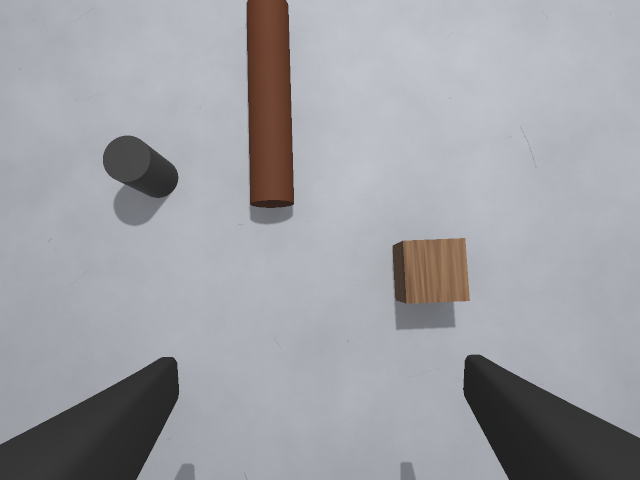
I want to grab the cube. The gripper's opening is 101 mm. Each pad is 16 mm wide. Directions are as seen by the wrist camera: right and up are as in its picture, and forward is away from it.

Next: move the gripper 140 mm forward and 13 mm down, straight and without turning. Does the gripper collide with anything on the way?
Yes

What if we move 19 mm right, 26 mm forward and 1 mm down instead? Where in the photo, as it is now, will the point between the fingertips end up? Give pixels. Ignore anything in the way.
(365, 358)
